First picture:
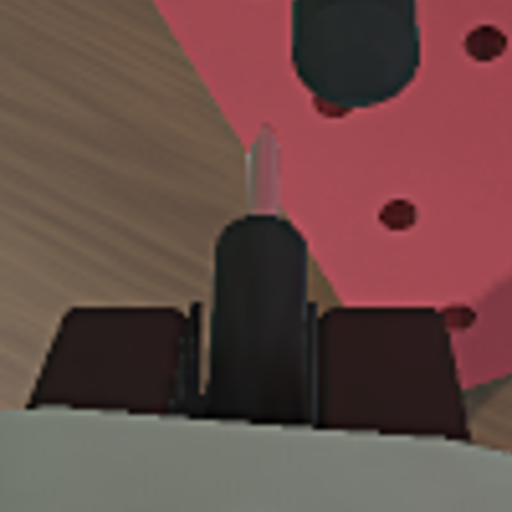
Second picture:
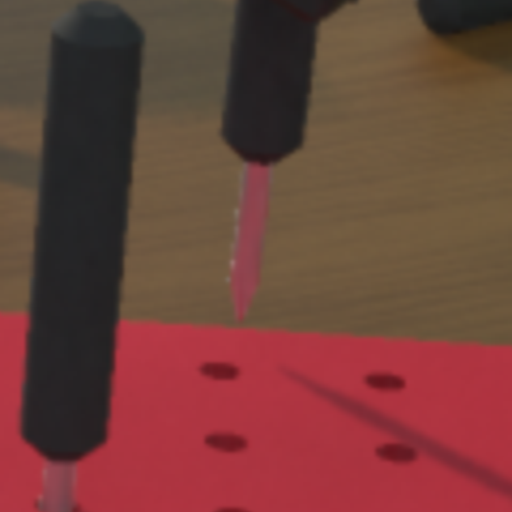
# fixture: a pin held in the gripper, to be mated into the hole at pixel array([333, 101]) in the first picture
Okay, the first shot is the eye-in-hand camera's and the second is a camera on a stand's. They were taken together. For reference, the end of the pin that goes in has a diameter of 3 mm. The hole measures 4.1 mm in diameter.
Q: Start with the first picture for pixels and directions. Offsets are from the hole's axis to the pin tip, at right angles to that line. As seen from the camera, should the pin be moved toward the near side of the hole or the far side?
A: near

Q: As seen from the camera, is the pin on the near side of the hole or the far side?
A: far

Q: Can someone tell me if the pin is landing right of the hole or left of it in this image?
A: It's landing left of it.

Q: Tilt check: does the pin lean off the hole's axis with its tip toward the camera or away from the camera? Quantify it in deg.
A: Away, 1.2 deg

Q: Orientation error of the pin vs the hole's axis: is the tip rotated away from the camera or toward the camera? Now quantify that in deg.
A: Away, 1.2 deg

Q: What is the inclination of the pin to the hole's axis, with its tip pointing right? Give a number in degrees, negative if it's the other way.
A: 0.0
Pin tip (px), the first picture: (266, 124)
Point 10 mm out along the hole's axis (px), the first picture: (334, 163)
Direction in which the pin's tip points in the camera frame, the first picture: [0.00, -0.64, 0.77]
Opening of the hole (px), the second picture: (219, 370)
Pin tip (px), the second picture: (239, 321)
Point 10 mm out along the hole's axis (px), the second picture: (229, 275)
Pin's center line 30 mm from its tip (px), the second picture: (275, 32)
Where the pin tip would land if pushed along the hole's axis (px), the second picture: (236, 345)
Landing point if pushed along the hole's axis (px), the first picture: (267, 109)
